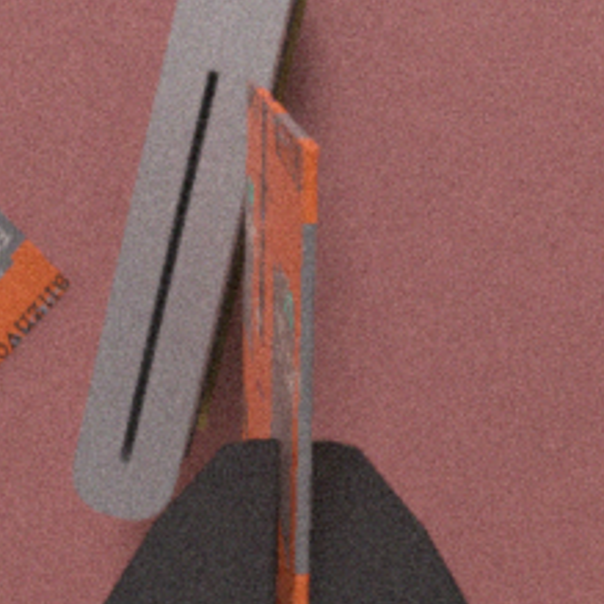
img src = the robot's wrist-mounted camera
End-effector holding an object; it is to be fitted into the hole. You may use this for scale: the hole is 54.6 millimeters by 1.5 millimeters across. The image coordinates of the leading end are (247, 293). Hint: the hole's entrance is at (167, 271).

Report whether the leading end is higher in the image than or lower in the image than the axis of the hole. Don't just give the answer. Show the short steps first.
Leading end at (247, 293), hole at (167, 271)
Gap along the axis ≈ 10.7 mm
Pushed straight in, it lands at (250, 281)
Its miss has a component of 9.6 px down in the image
Scale that way ≈ 7.43 px/mm
Offset = 9.6 / 7.43 = 1.3 mm
Answer: Lower

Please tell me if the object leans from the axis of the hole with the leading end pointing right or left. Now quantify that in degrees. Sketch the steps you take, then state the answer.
Leading end at (247, 293)
50 mm back along its center line: (270, 405)
If it were straight, that would be at (228, 380)
The difference has a component of 42.1 px right
At about 11.09 px/mm, that's 42.1 / 11.09 = 3.8 mm
Its tail end leans asin(3.8 / 50) = 4° that way, so its leading end points left
Answer: Left, 4 degrees

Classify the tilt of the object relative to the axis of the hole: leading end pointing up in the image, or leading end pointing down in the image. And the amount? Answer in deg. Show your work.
Leading end at (247, 293)
50 mm back along its center line: (270, 405)
If it were straight, that would be at (228, 380)
The difference has a component of 25.0 px down in the image
At about 10.77 px/mm, that's 25.0 / 10.77 = 2.3 mm
Its tail end leans asin(2.3 / 50) = 3° that way, so its leading end points up in the image
Answer: Up, 3 degrees

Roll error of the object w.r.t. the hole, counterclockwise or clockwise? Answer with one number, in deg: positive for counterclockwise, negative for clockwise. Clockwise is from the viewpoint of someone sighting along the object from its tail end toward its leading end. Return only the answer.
13
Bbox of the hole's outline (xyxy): [120, 75, 218, 458]
